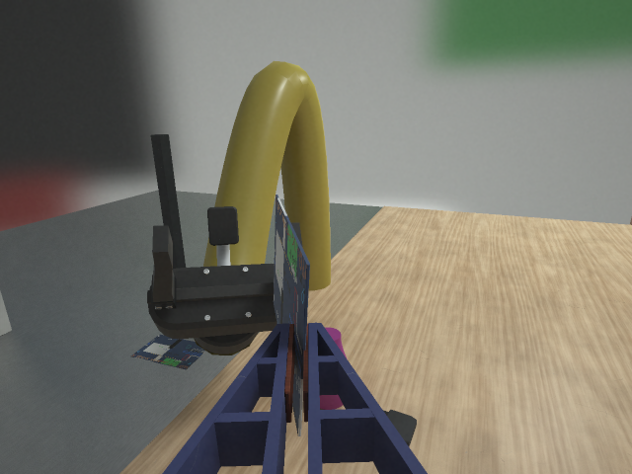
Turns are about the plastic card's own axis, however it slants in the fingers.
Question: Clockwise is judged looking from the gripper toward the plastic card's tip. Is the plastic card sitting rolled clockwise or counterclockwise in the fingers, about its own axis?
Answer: Clockwise

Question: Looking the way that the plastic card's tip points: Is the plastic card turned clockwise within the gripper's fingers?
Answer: Yes

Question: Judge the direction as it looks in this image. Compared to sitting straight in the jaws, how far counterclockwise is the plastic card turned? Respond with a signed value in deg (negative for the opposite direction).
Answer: -4
